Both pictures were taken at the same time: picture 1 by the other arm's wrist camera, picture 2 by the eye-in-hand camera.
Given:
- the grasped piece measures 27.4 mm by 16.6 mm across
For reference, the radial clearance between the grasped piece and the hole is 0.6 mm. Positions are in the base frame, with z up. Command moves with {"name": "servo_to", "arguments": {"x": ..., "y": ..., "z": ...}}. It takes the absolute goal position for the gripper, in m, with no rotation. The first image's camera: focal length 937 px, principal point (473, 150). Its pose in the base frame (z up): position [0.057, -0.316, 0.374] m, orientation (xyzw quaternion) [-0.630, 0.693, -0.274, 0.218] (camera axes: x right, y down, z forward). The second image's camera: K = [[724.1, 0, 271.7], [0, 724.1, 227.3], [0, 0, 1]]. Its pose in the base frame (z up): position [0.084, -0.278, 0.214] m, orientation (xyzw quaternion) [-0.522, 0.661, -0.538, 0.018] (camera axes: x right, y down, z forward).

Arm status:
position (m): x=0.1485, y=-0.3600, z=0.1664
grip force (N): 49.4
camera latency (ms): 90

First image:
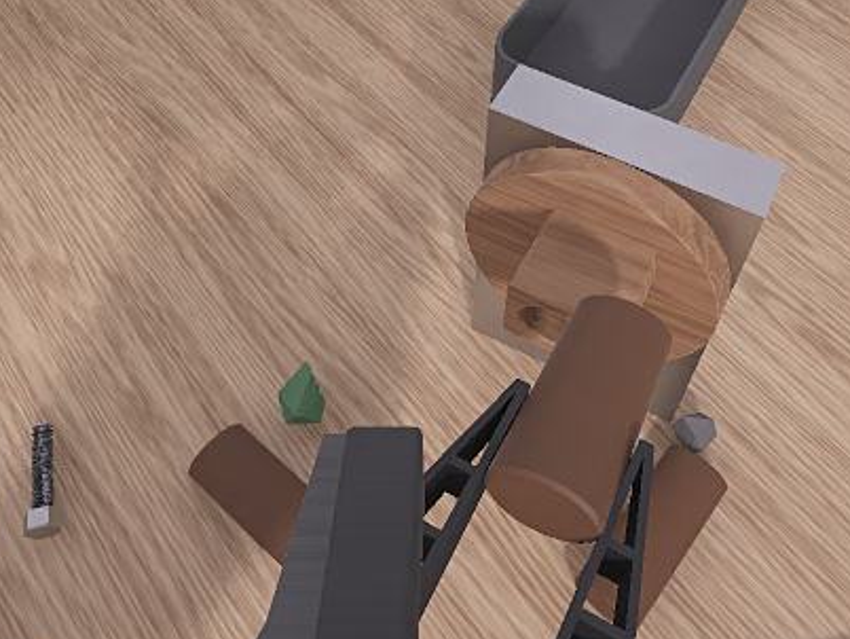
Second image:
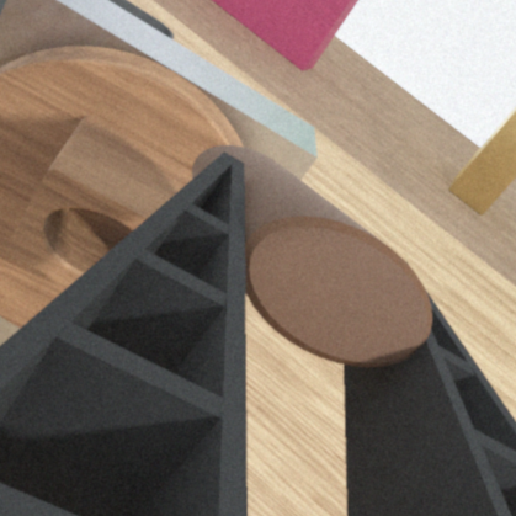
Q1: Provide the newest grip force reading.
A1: 49.4 N
